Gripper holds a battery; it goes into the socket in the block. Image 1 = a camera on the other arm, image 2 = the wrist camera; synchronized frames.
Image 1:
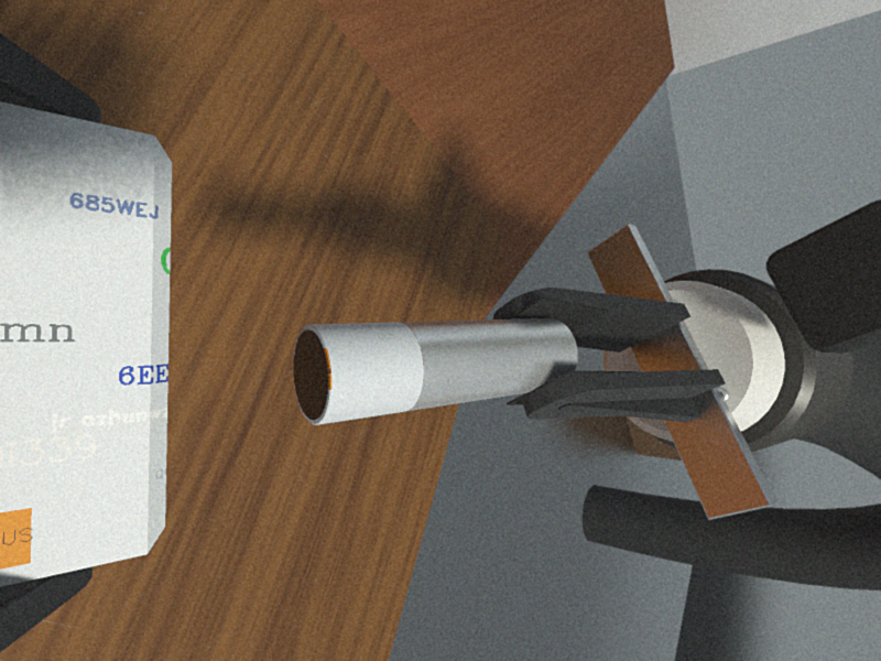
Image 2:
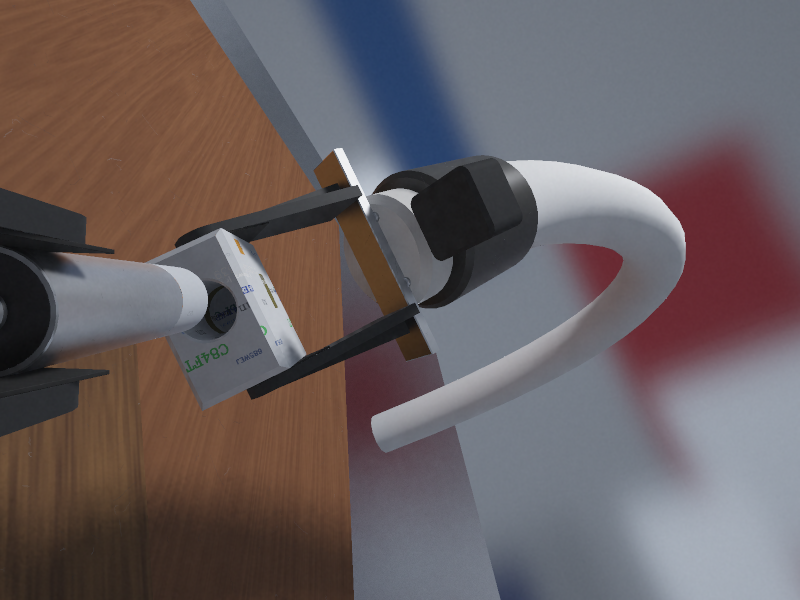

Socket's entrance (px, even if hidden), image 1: (154,361)
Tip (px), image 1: (309,374)
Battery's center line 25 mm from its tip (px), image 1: (422,364)
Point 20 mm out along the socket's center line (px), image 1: (282,359)
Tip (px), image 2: (174,299)
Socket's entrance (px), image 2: (205,310)
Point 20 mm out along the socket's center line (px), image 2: (180,311)
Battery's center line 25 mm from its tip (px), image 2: (130,302)
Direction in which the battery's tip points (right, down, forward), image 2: [-0.11, -0.02, 0.99]
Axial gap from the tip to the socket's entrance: 24.5 mm
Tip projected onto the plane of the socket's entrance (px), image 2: (205,300)
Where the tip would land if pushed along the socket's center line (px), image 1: (155,381)
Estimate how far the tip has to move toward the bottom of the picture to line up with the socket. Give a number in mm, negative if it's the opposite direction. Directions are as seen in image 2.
3.2
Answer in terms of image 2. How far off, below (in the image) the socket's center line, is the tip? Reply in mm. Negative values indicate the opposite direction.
-3.2
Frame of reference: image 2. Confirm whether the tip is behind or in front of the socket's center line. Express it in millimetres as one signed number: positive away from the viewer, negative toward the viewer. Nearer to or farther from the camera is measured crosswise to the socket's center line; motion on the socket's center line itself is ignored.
-0.1
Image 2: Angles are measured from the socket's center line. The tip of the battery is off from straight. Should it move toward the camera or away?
toward
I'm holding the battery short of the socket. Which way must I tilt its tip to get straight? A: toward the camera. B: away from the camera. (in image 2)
A
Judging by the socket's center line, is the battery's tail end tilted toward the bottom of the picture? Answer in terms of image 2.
Yes
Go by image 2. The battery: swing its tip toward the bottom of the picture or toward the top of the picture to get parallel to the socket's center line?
Down
